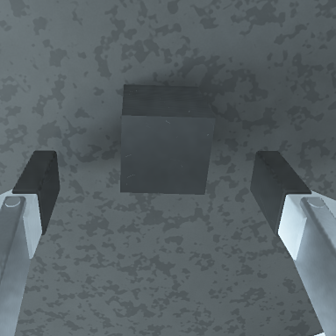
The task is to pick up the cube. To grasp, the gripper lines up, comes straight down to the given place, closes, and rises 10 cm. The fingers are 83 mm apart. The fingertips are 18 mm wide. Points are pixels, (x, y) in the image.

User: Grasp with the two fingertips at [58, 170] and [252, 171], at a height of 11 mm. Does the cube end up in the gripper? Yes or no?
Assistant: Yes
